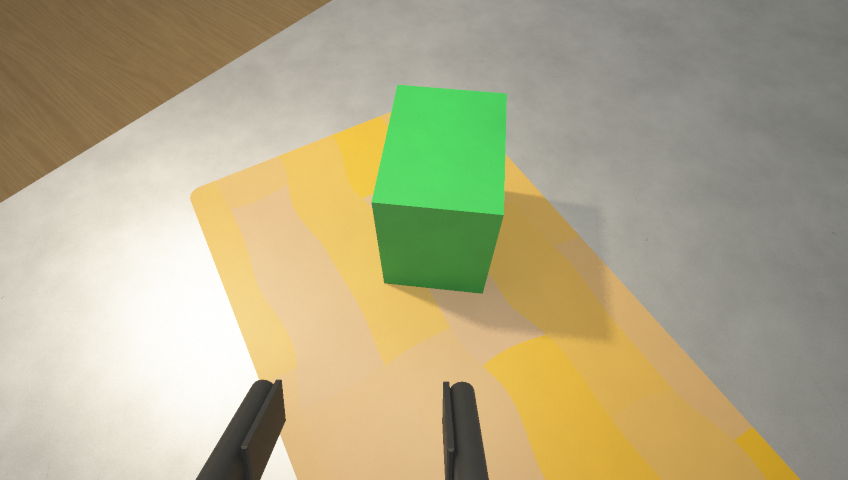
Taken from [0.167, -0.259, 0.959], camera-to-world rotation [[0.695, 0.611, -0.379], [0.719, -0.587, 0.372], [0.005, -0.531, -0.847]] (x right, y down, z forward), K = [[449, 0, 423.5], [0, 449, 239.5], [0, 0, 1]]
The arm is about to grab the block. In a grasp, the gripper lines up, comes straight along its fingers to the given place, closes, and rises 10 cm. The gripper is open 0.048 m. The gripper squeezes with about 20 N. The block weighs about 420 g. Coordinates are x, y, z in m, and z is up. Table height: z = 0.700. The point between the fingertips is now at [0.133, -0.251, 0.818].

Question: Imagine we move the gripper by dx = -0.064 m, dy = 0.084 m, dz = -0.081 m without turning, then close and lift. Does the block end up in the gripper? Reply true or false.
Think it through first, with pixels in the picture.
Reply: Open fingertips: [377, 244] and [460, 245]
Their height above the table: 0.037 m
Way in: a finger hits the block at [476, 246].
Answer: false

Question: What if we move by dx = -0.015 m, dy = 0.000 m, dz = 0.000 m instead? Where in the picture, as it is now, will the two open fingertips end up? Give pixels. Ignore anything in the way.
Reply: [257, 364] and [408, 366]

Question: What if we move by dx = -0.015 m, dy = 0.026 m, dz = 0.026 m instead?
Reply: [307, 276] and [473, 278]
